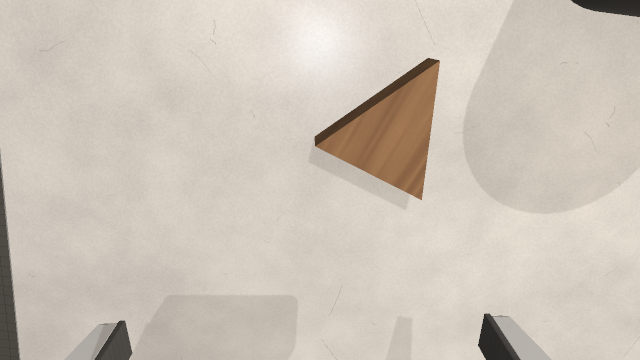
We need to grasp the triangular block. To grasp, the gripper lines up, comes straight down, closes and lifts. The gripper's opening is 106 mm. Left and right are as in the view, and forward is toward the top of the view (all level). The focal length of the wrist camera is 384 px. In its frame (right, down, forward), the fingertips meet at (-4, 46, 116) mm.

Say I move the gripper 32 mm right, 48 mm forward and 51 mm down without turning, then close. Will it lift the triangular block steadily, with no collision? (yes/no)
yes

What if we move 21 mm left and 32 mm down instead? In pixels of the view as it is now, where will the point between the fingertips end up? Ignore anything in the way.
(251, 271)
